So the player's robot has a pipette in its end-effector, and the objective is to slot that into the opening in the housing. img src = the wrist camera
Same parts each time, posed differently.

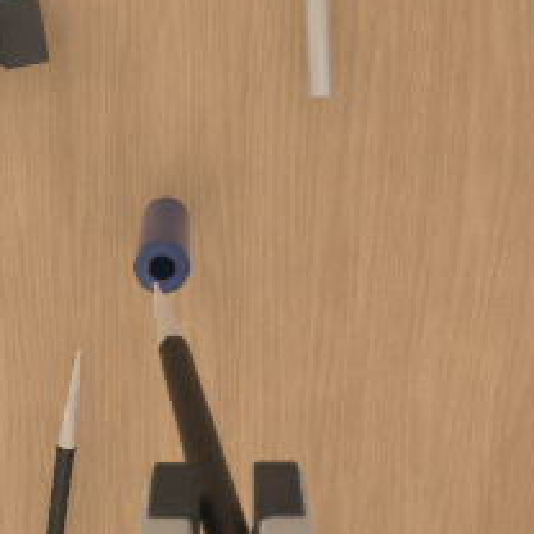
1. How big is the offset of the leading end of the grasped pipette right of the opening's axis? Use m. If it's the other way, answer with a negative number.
-0.0014
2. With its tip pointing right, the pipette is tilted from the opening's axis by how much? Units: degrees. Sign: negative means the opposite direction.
-8
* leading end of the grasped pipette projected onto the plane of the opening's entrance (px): [157, 268]
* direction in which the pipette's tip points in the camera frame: [-0.17, -0.39, 0.90]
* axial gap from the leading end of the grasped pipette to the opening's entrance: 0.0155 m

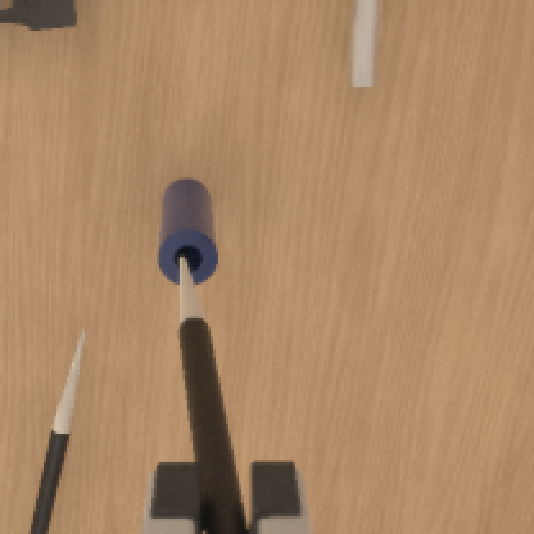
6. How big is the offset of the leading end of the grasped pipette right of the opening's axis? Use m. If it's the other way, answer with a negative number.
-0.0014
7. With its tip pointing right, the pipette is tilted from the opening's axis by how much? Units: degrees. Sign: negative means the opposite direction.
-3
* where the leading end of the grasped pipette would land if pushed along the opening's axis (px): [182, 258]
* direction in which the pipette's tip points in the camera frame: [-0.10, -0.46, 0.88]
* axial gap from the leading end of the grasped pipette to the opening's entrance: 0.0002 m

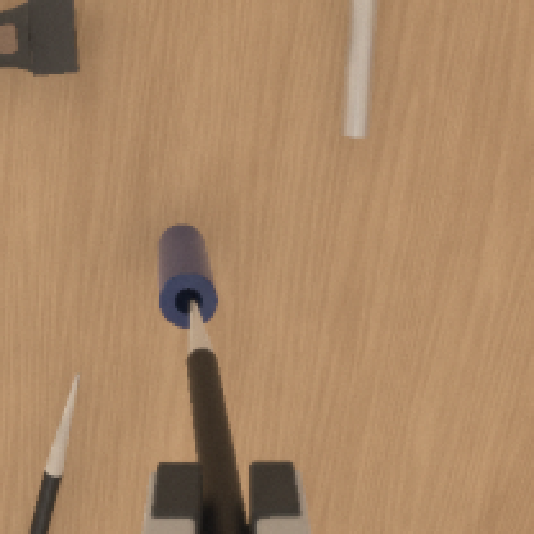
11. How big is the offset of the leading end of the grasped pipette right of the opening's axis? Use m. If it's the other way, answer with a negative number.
0.0013
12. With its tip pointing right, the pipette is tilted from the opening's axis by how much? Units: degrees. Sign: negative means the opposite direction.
0
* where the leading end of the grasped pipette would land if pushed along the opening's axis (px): [193, 302]
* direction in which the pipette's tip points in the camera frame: [-0.08, -0.34, 0.94]
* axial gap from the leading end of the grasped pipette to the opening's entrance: 0.0008 m

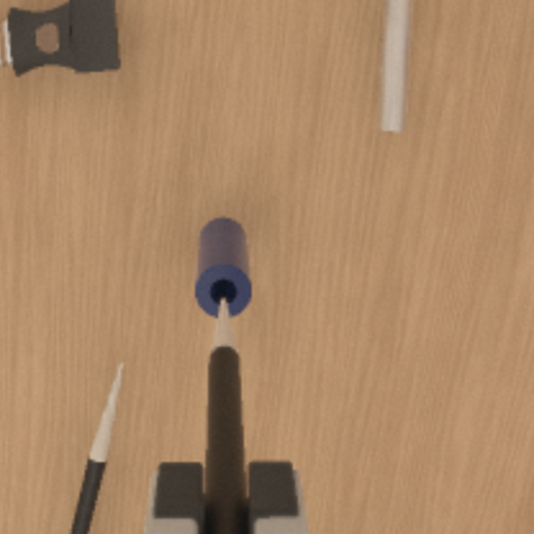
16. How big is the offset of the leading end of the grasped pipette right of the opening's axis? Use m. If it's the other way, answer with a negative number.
0.0000
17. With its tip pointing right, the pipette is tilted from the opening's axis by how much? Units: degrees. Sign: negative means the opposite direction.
0
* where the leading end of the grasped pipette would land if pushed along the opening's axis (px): [223, 292]
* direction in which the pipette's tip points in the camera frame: [0.00, -0.35, 0.94]
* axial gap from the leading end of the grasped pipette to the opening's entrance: 0.0077 m

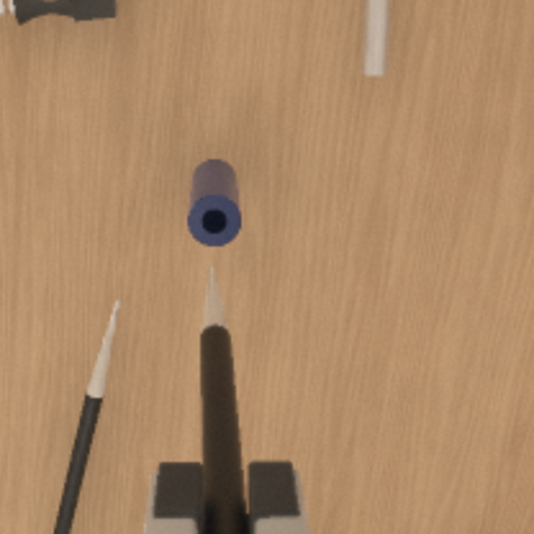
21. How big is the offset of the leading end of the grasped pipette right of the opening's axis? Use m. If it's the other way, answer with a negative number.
-0.0008
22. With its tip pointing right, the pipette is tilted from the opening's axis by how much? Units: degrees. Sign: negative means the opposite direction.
-1
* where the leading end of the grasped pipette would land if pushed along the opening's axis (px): [211, 240]
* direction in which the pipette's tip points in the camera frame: [-0.03, -0.43, 0.90]
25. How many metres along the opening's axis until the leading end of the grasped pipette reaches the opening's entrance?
Can't tell exactly from this far: about 0.0090 to 0.0360 m. A closer look would help.

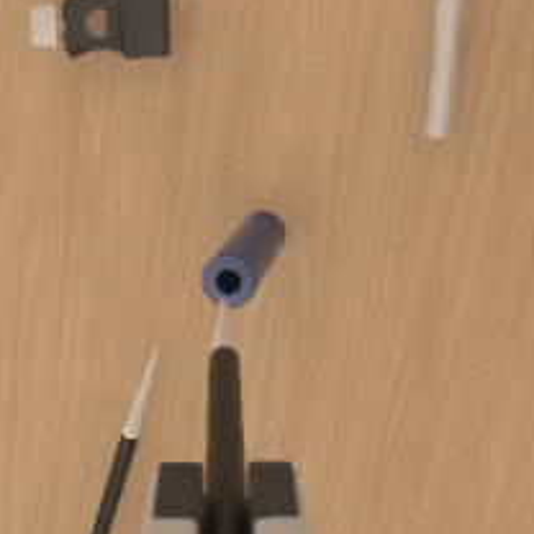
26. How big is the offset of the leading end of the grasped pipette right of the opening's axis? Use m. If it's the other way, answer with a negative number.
0.0008
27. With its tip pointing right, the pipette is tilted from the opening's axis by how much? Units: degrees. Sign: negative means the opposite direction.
-13
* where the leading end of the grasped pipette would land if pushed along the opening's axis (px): [231, 290]
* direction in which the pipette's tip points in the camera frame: [0.00, -0.35, 0.94]
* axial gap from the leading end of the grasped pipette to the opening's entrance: 0.0099 m

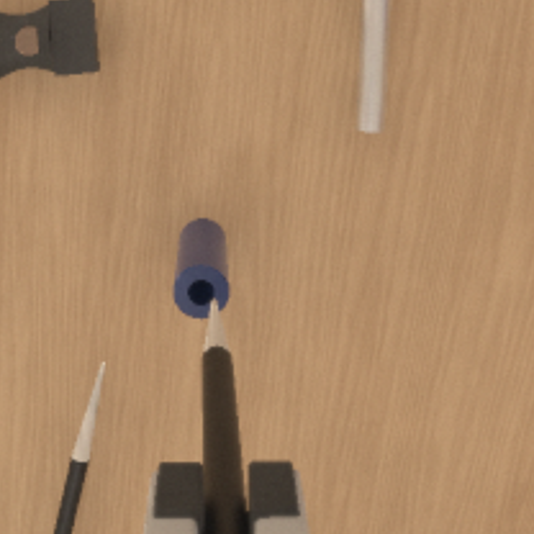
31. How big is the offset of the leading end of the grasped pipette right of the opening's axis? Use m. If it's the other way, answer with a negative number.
0.0036
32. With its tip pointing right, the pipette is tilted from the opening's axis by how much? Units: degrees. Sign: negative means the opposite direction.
-1
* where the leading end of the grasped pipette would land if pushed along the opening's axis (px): [213, 291]
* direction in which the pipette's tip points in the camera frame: [-0.03, -0.35, 0.94]
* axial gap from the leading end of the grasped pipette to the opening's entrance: 0.0091 m

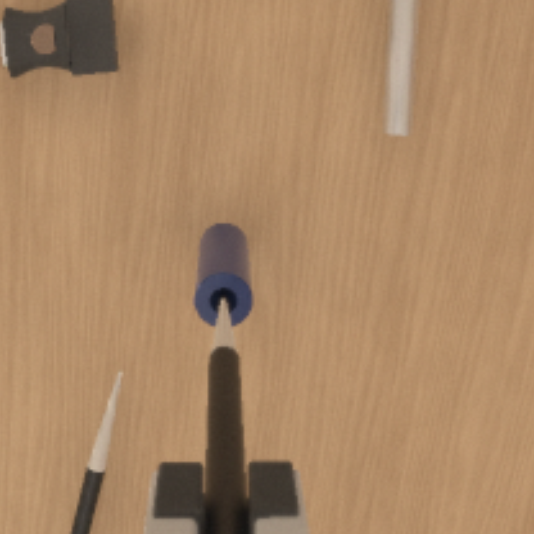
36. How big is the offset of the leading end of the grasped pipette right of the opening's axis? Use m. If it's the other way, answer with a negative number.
0.0000
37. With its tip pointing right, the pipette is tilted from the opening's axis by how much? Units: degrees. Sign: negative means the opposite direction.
0
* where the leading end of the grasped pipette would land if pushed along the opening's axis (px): [223, 300]
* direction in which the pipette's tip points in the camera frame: [0.00, -0.35, 0.94]
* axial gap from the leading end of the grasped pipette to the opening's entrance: 0.0002 m
